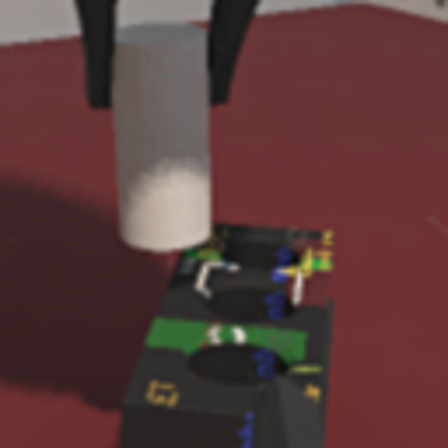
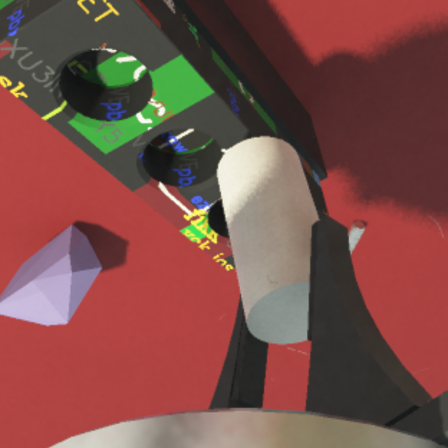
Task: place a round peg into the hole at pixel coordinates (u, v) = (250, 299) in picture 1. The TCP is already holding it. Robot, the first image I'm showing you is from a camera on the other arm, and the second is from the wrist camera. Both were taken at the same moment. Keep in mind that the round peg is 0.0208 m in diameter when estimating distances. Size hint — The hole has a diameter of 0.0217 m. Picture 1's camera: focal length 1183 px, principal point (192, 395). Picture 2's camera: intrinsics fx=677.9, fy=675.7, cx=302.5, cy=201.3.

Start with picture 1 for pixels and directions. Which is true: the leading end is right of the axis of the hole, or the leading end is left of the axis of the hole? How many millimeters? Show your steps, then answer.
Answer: Leading end at (165, 232), hole at (250, 299)
Gap along the axis ≈ 14.3 mm
Pushed straight in, it lands at (164, 289)
Its miss has a component of 87.1 px left
Scale that way ≈ 4.24 px/mm
Offset = 87.1 / 4.24 = 20.5 mm
So: left, 20.5 mm

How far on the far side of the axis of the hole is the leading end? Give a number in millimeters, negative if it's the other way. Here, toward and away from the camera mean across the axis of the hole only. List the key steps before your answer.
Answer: Picture 1: leading end at (165, 232), hole at (250, 299)
Picture 2: leading end at (258, 169), hole at (183, 162)
Let g be the gap along the axis, d the offset away from picture 1's camera, and s the offset to the right in picture 1
s ≈ -20.6 mm
In picture 1 it looks 14.3 mm out along the axis: 0.91 g + 0.41 d + 0.02 s = 14.3
In picture 2 it looks 18.5 mm across the axis (right is positive): 0.62 d - 0.78 s = 18.5
Solving: g = 14.4 mm, d = 3.9 mm
So: 3.9

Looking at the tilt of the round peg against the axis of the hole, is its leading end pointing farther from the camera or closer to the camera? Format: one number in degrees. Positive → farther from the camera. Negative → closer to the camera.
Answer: 1
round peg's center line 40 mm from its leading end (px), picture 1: (158, 57)
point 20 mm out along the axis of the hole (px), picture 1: (256, 219)
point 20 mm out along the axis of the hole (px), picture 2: (188, 218)
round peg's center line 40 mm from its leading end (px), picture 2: (291, 294)
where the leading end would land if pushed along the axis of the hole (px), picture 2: (251, 131)

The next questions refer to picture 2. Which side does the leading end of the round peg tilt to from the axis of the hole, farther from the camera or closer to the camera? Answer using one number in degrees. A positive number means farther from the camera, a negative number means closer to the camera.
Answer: 3

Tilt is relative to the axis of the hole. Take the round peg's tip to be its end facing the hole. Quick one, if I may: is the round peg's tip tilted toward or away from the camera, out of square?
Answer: Away

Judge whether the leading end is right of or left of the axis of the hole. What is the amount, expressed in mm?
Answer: right, 19.1 mm

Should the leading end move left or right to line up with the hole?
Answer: left

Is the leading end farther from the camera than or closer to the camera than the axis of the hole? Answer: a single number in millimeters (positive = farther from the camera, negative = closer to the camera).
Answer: -8.4

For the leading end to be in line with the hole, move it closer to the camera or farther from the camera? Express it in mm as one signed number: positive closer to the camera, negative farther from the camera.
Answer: -8.4

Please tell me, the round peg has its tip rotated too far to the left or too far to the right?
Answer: Too far to the left.

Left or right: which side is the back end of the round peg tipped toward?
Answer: Right
